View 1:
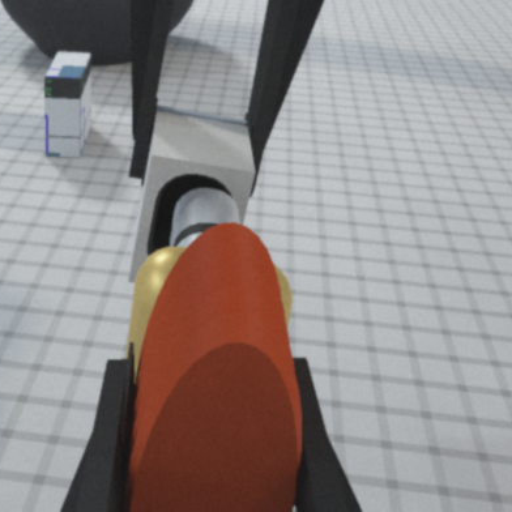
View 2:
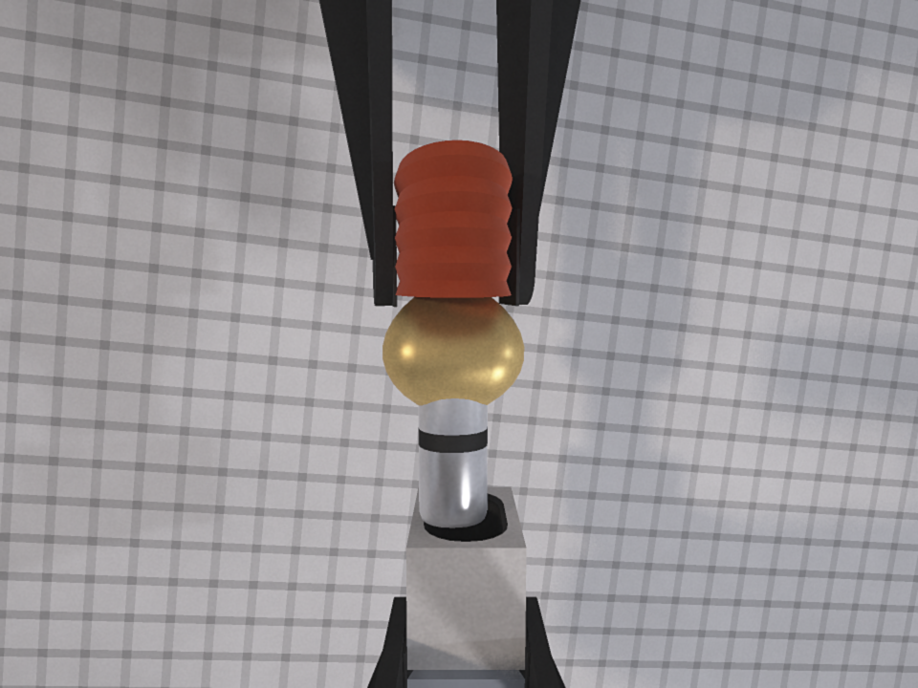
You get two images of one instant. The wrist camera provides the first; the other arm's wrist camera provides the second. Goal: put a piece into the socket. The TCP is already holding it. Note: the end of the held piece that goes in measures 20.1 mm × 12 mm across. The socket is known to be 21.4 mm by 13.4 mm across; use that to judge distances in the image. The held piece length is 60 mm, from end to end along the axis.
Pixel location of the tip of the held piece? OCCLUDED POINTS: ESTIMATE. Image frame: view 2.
[452, 505]

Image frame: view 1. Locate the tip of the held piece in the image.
[203, 233]

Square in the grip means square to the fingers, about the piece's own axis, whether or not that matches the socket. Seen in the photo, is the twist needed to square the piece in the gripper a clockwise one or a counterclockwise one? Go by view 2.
It's a counterclockwise twist.

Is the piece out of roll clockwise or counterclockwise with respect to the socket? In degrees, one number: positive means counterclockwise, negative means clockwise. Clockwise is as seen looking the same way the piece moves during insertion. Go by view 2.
3

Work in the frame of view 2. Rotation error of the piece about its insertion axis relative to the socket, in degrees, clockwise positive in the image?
-3

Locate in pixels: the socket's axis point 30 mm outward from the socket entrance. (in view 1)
[189, 331]

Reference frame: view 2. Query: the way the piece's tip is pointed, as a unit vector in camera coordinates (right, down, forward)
[0.00, 0.99, 0.11]

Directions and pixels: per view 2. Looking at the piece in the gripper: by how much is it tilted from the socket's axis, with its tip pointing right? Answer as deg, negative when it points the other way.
0

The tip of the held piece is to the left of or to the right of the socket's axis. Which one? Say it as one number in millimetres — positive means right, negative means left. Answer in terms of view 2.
-2

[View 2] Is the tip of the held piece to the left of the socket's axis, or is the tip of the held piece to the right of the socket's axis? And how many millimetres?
Left, 2 mm

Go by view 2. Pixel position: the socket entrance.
[465, 513]

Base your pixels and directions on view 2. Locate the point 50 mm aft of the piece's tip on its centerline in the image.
[451, 231]

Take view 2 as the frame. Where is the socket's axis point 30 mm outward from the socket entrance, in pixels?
[465, 353]

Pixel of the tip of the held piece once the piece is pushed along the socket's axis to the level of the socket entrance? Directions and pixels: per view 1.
[203, 229]

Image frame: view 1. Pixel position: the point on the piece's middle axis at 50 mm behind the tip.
[208, 445]

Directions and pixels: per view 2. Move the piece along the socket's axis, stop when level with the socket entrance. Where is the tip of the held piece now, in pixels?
[452, 514]

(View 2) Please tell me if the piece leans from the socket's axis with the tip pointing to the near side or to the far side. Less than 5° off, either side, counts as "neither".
neither

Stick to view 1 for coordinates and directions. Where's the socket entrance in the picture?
[190, 228]

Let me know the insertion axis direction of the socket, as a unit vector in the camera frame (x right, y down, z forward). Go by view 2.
[0.00, 0.99, 0.11]
